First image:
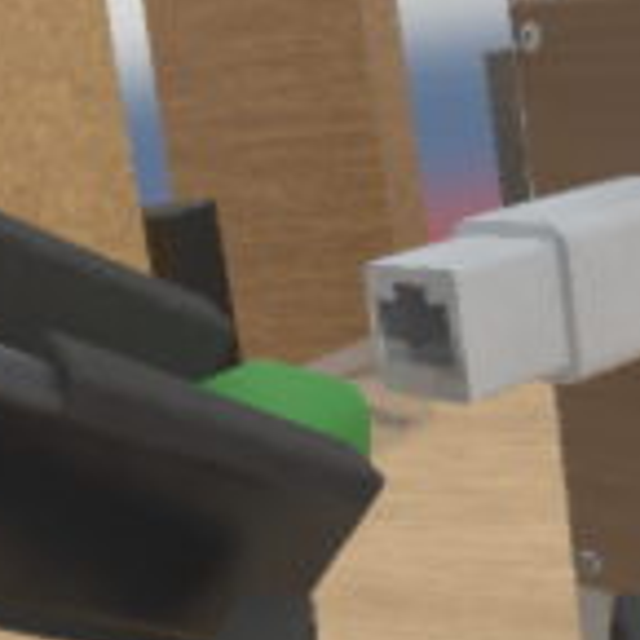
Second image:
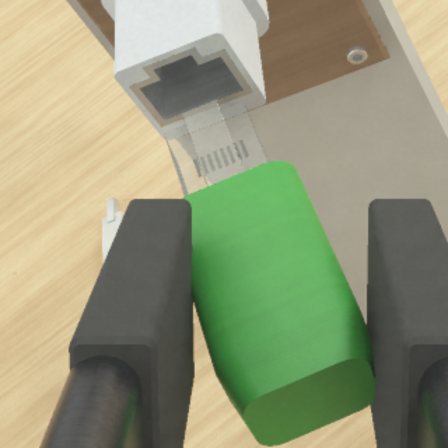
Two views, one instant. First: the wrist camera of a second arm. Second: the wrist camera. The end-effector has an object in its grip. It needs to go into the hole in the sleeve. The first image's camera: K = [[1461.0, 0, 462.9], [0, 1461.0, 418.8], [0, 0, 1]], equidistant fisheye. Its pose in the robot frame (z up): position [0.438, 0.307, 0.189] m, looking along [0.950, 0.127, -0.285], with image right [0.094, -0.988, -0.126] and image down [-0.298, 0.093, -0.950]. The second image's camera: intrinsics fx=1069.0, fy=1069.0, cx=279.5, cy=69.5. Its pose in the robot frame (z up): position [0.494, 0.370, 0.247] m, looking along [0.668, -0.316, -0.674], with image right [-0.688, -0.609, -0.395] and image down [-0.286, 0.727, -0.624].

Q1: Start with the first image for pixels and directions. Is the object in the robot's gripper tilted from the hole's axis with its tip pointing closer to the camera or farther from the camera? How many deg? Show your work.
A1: If it were straight, the object would be seen about 54° from end-on
It's seen about 42° from end-on
Its rear end leans 54 - 42 = 12° closer to the camera, so its tip points farther from the camera
=> 12° farther
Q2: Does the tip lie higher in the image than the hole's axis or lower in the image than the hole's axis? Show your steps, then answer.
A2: Tip at (395, 384), hole at (415, 332)
Gap along the axis ≈ 4.1 mm
Pushed straight in, it lands at (422, 375)
Its miss has a component of 41.8 px down in the image
Scale that way ≈ 8.65 px/mm
Offset = 41.8 / 8.65 = 4.8 mm
=> lower
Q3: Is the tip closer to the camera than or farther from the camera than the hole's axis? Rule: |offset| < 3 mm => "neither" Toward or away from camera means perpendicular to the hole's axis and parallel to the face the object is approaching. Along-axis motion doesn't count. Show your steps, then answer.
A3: The first image: tip at (395, 384), hole at (415, 332)
The second image: tip at (210, 132), hole at (191, 89)
Let g be the gap along the axis, d the offset away from the first image's camera, and s the offset downward in the first image
s ≈ 4.8 mm
In the first image it looks 4.1 mm out along the axis: 0.79 g + 0.61 d - 0.01 s = 4.1
In the second image it looks 2.1 mm across the axis (right is positive): -0.75 d + 0.66 s = 2.1
Solving: g = 4.2 mm, d = 1.4 mm
=> neither
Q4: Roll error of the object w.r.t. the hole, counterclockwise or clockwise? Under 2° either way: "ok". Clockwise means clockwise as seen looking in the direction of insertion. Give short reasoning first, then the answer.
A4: Across its tip, its midline runs from (395, 348) to (395, 420)
Matched to the hole, that would run from (390, 347) to (400, 421)
So it's rolled about 10° clockwise
=> clockwise
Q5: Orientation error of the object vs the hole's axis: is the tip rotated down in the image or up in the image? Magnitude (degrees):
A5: 3° up
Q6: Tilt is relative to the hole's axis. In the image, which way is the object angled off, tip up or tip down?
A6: Tip up
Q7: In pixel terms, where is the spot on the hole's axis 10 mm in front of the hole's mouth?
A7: (348, 355)
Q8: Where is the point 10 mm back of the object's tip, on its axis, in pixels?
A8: (339, 410)
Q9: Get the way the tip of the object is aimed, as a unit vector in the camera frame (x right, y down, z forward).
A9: [0.57, -0.30, 0.77]
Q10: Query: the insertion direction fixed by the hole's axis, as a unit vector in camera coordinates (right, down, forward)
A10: [0.73, -0.28, 0.62]
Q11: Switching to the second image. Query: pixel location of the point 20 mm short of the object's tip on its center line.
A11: (249, 236)
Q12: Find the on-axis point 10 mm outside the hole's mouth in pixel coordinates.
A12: (195, 143)
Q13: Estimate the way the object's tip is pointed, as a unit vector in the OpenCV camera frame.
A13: [-0.29, -0.60, 0.74]
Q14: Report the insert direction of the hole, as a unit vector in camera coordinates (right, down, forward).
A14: [-0.10, -0.70, 0.71]
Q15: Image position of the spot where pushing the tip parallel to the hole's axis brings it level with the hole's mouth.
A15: (208, 110)
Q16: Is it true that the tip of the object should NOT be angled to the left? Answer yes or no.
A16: yes
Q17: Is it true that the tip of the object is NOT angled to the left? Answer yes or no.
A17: no
